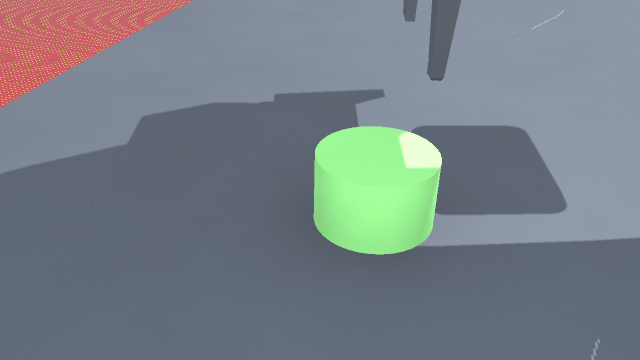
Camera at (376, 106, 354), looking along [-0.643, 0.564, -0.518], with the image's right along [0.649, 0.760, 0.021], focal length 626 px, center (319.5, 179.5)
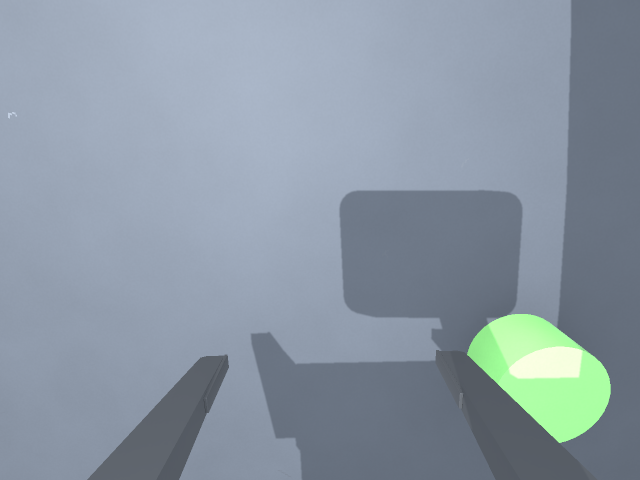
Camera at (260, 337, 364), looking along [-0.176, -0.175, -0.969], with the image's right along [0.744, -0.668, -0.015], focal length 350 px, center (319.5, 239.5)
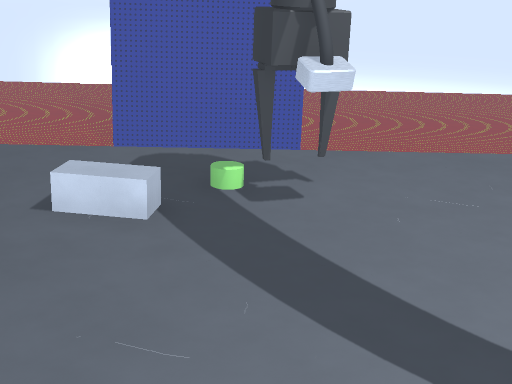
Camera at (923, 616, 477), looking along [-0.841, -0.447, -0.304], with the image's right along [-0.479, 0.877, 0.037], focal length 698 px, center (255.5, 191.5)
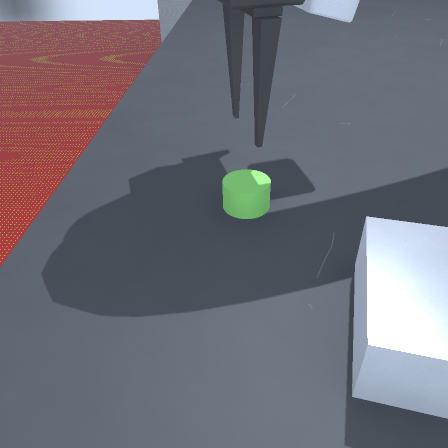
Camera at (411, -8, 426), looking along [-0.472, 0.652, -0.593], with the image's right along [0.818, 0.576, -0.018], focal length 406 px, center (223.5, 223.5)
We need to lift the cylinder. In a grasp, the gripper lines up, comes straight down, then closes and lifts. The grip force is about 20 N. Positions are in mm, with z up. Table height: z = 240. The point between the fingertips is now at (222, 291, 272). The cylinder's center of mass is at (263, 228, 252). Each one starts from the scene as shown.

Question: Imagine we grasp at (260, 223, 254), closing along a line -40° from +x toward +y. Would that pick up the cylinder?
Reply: Yes.

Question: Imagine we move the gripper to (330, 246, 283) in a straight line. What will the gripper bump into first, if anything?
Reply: Nothing

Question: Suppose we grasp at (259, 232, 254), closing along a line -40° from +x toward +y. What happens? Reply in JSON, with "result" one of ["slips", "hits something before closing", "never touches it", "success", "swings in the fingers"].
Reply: {"result": "success"}

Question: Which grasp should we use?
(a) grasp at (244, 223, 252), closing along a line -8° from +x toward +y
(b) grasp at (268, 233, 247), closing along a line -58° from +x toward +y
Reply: (b)

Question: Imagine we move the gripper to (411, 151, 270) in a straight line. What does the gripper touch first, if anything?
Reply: The steel block

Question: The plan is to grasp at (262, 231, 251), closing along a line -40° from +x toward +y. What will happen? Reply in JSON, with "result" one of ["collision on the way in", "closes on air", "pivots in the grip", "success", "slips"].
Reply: {"result": "success"}

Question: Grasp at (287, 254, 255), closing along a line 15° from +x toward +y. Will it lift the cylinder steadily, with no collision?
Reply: No

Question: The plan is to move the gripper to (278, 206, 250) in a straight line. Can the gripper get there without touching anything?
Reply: No

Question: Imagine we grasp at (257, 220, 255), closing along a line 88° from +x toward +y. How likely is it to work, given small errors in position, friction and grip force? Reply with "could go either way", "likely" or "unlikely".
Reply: likely

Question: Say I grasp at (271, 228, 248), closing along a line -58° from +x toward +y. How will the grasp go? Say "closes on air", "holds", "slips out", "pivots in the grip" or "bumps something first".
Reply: holds
